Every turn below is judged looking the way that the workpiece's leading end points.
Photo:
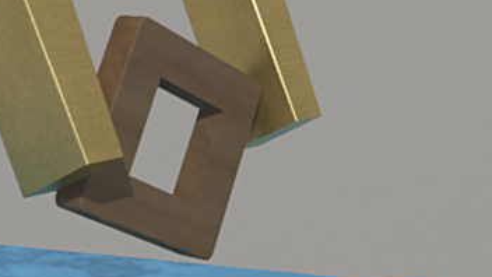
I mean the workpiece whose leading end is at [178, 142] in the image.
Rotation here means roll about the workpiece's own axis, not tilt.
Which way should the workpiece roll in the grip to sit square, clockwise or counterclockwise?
Clockwise
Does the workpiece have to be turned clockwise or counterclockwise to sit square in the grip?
Clockwise
